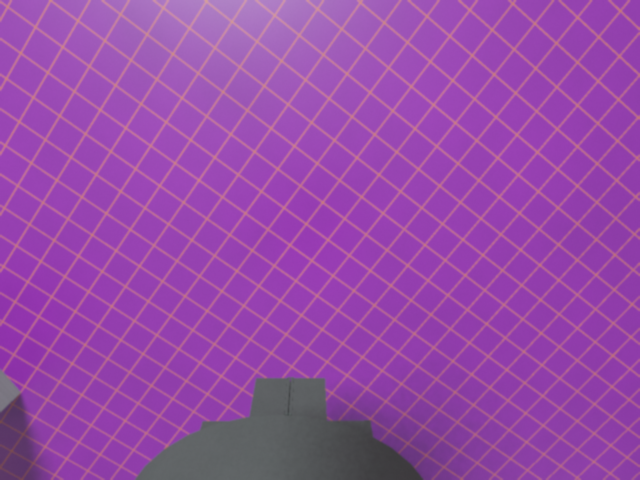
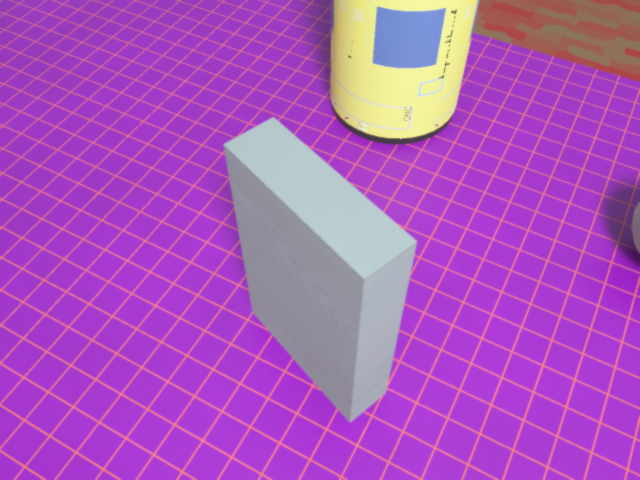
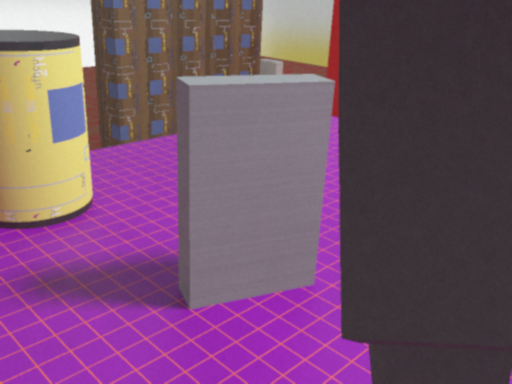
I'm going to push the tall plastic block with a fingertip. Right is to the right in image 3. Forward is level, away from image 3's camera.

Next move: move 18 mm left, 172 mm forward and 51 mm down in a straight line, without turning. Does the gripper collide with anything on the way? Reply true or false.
true
